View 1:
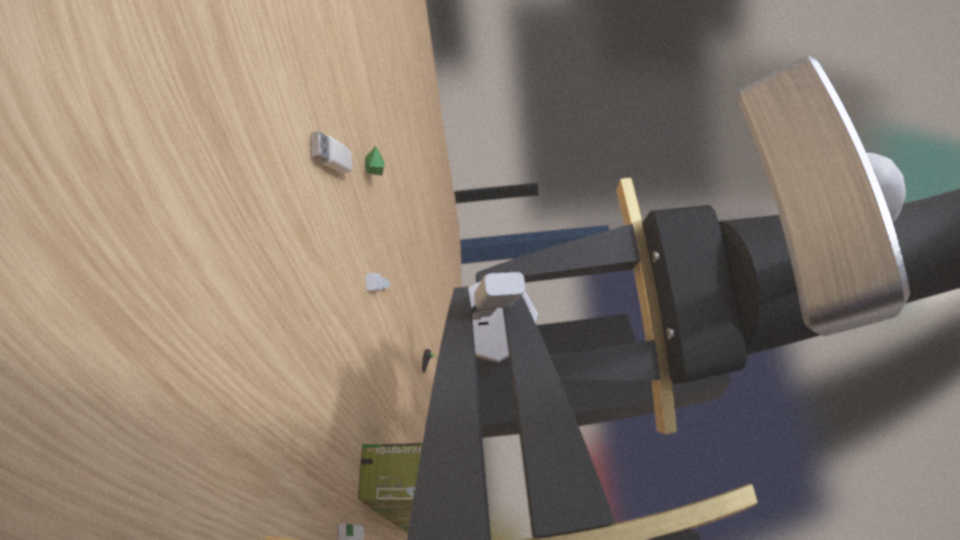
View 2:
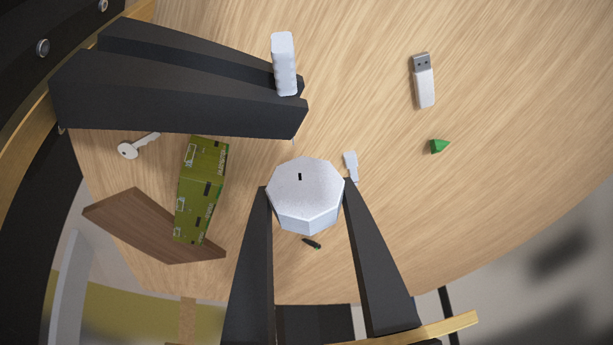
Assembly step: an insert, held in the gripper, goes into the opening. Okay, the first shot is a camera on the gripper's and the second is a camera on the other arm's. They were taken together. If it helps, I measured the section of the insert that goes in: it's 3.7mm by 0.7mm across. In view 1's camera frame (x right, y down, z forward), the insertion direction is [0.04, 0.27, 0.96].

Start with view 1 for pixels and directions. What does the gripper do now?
Swing the insert's rear end 12 degrees left, pivoting on its leading end. Shift the insert 2 mm right and 1 mm up in the image. Then guide it straight in.

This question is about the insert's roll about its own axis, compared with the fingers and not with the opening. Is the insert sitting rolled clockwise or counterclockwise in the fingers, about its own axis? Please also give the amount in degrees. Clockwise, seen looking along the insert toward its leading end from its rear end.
Can't tell exactly from this view: somewhere between 8 degrees clockwise and 20 degrees counterclockwise. A closer look or another angle would help.
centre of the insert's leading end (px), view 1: (475, 319)
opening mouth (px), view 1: (483, 323)
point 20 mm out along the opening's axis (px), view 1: (481, 315)
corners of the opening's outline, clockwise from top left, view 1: (478, 322), (488, 321), (488, 324), (478, 325)
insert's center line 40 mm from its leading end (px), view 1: (497, 292)
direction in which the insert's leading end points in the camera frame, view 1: [-0.17, 0.30, 0.94]
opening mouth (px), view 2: (299, 176)
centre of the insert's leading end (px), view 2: (293, 141)
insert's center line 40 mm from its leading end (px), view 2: (284, 66)
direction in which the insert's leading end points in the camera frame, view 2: [0.02, 0.44, 0.90]
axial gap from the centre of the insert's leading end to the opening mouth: 21 mm
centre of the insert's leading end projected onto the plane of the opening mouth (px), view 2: (297, 172)
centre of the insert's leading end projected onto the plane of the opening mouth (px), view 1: (477, 326)

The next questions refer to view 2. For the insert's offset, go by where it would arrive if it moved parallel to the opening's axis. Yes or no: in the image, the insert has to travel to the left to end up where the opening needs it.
No
